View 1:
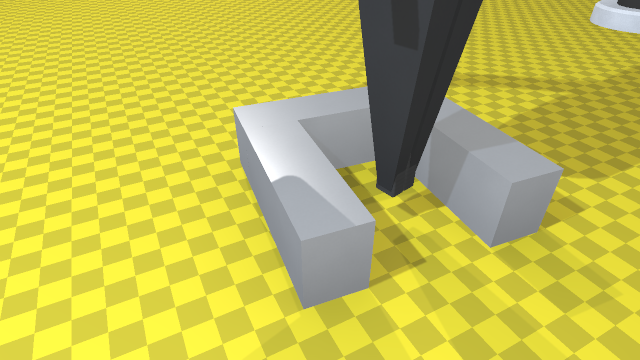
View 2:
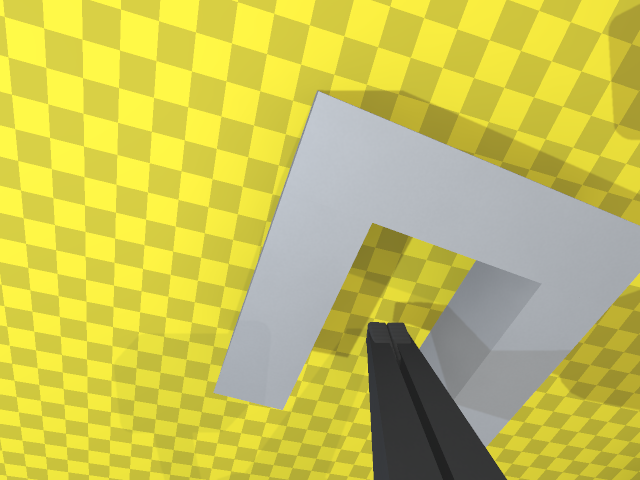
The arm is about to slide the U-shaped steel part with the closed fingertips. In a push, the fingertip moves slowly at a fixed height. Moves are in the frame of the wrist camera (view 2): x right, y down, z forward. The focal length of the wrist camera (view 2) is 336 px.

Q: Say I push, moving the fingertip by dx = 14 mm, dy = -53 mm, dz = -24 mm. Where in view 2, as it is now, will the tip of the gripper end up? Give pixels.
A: (446, 177)

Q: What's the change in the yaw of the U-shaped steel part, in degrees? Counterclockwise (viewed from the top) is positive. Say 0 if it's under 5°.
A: 0
